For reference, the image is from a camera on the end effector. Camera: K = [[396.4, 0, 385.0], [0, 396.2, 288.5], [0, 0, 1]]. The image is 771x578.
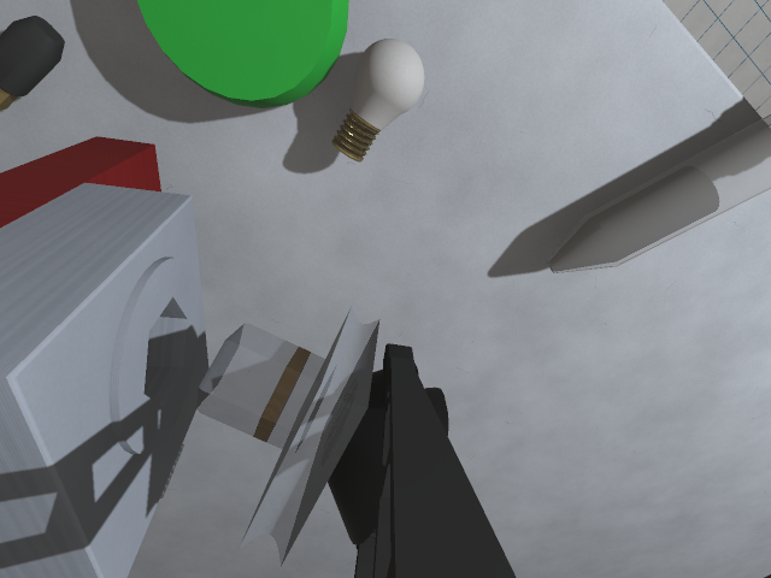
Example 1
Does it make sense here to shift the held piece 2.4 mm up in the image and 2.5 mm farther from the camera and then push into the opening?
Not yet. Tilt the held piece's tail end 20.8° up in the image, pivoting on its leading end. Roll it 15.5° counterclockwise, as seen from its tail end. Then make that move, and slide it straight in.
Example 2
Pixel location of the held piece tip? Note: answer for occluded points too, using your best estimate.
[220, 364]
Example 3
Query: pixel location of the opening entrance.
[168, 352]
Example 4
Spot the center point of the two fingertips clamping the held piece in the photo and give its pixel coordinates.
[385, 418]
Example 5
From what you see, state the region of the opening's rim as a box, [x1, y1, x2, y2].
[144, 299, 186, 405]
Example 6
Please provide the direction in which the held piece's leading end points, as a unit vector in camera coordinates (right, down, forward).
[-0.90, -0.44, -0.08]
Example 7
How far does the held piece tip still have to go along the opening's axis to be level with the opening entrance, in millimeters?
14.3 mm
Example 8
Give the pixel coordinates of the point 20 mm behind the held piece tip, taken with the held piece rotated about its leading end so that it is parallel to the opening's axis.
[297, 369]
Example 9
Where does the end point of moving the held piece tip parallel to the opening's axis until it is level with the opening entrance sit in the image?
[163, 361]
